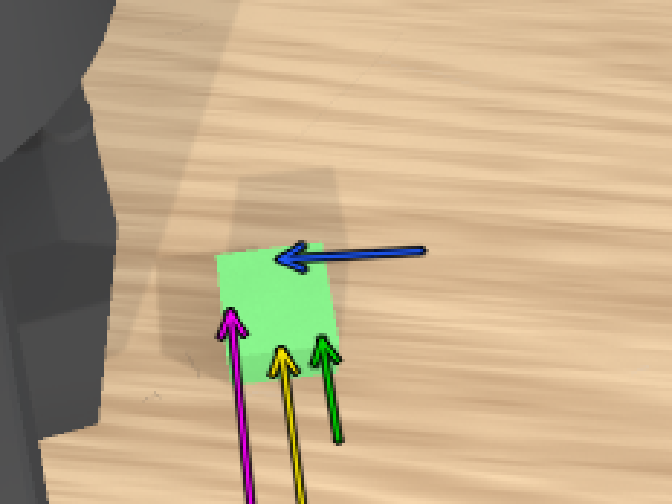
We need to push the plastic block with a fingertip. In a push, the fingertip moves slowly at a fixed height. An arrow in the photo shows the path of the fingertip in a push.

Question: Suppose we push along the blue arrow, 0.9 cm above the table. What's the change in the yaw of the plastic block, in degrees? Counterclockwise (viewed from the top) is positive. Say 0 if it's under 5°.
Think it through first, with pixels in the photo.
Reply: The push goes from (421, 250) to (280, 259).
In the photo, it goes mostly left.
The center of mass is at (277, 313). Projected to the push's height, it's at (276, 308).
The push's line passes above the center of mass.
Pushing left, above the center of mass, turns it counterclockwise.
Answer: 33
